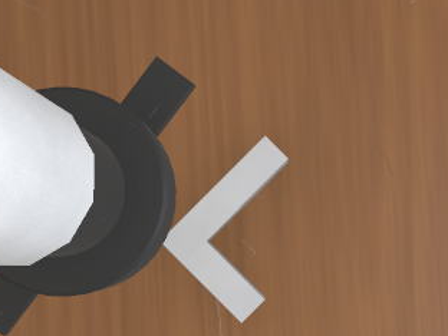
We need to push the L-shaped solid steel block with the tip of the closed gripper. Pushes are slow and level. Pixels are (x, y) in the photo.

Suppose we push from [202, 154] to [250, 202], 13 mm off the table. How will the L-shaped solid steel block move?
It slides, and turns clockwise by about 20° (seen from above).
